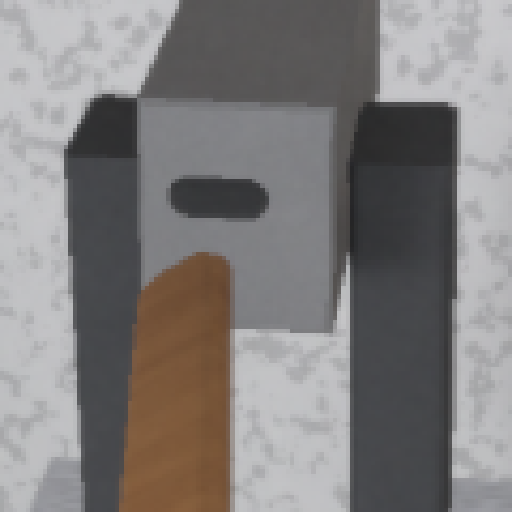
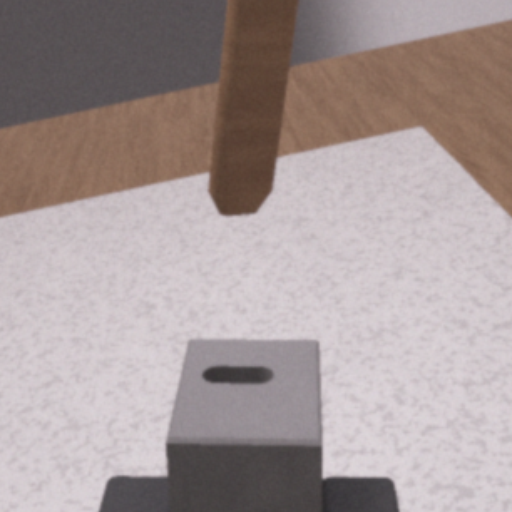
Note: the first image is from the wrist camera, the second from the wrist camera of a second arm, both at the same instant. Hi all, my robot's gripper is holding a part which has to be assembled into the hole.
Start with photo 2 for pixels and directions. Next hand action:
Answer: Tilt the part's rear end 8° to the left, pivoting on its leading end. Roll it 31° clockwise, as seen from its rear end. Shift the part 1 mm to the left and 4 mm nearer to the camera. Then slide it straight in.
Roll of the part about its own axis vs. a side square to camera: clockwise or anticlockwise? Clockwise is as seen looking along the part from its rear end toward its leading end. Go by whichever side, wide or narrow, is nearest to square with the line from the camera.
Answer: Anticlockwise
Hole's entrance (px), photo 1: (218, 198)
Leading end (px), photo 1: (185, 271)
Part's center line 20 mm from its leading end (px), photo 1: (181, 354)
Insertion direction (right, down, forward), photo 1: [0.16, -0.41, 0.90]
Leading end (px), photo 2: (237, 212)
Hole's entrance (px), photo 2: (237, 374)
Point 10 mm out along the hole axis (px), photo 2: (236, 326)
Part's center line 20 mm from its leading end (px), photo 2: (251, 98)
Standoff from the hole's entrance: 30 mm
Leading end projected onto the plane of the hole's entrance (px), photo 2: (241, 361)
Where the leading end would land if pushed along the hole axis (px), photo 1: (220, 166)
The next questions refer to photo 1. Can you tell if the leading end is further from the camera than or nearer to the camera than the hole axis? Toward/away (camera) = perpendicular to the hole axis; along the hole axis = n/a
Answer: Nearer
